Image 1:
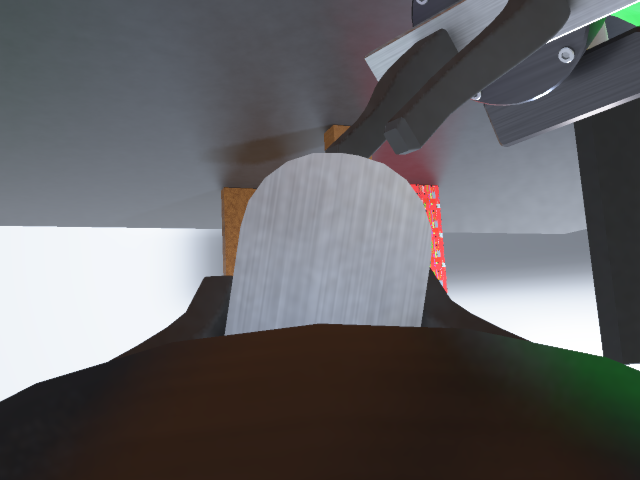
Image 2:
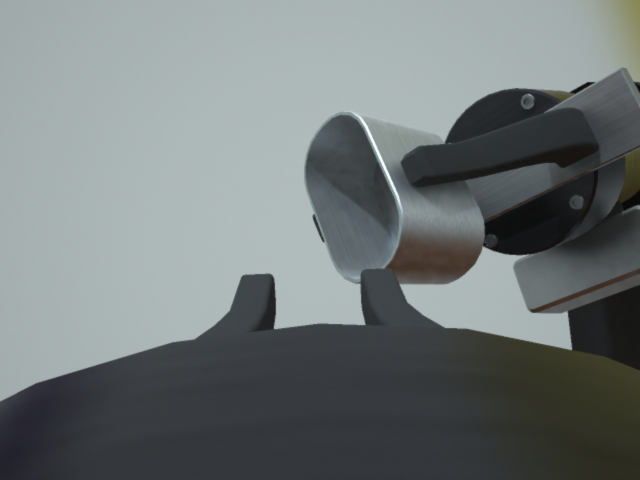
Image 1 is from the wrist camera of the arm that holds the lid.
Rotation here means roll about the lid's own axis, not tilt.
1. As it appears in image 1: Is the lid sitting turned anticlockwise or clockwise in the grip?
clockwise

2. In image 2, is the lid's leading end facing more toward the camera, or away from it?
toward

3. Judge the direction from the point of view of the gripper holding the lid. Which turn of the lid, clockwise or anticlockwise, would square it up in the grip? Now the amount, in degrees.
anticlockwise, 11°

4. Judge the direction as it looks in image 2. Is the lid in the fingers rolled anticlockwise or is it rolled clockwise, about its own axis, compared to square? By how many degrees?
anticlockwise, 11°

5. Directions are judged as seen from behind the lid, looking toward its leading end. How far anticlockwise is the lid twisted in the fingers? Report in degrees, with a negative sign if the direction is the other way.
-11
